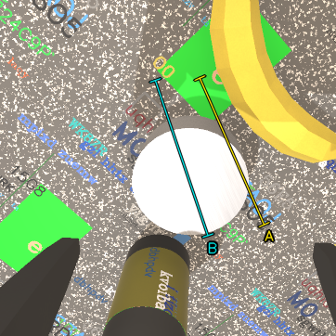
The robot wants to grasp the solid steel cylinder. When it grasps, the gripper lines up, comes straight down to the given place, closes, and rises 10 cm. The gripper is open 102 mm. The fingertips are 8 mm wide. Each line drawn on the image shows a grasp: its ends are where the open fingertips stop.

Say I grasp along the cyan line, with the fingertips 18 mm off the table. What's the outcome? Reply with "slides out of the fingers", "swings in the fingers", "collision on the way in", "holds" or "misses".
holds
